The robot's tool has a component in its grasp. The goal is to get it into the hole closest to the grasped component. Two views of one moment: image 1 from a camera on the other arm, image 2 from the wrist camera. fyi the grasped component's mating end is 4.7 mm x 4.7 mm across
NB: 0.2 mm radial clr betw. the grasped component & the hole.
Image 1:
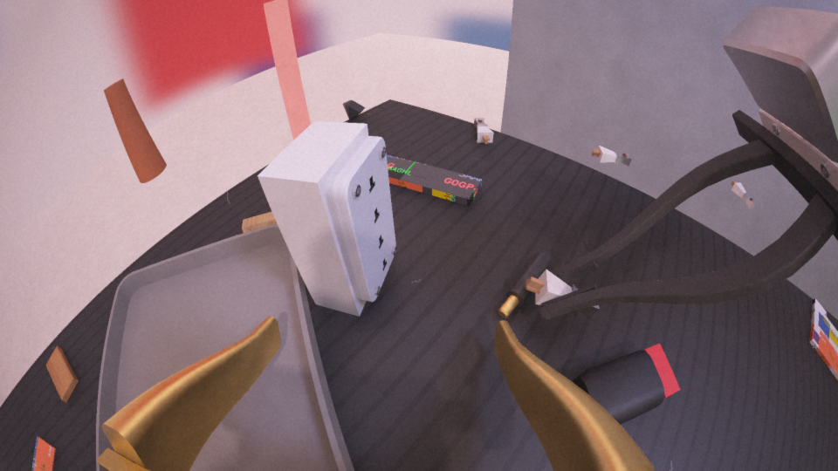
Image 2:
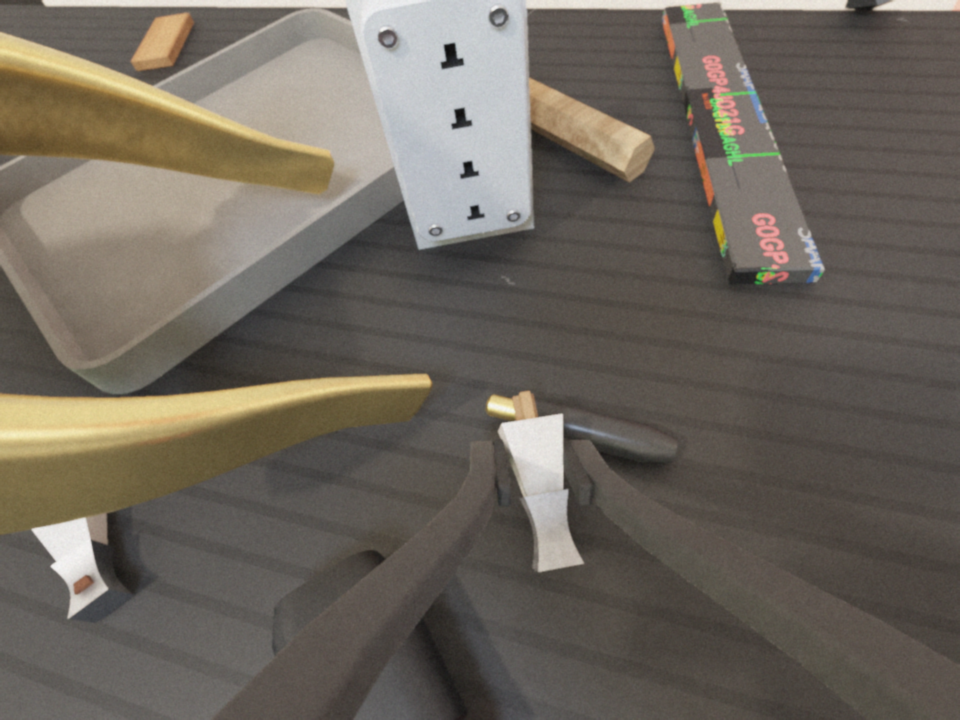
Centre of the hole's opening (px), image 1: (384, 263)
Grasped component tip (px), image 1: (528, 281)
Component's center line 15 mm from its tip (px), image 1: (557, 292)
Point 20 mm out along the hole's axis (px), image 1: (427, 272)
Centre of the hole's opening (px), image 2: (475, 212)
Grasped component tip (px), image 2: (523, 394)
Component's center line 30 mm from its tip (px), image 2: (551, 536)
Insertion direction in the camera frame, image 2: [-0.14, -0.83, 0.54]
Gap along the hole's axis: 63 mm
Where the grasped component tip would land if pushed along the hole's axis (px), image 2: (482, 202)
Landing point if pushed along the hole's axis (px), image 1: (385, 255)

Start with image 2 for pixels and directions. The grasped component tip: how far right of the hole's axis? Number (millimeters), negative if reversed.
3

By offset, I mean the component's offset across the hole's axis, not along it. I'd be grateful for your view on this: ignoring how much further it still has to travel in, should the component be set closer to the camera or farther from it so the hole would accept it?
farther

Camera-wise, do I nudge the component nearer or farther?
farther

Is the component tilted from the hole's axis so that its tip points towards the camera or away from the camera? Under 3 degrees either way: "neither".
Towards
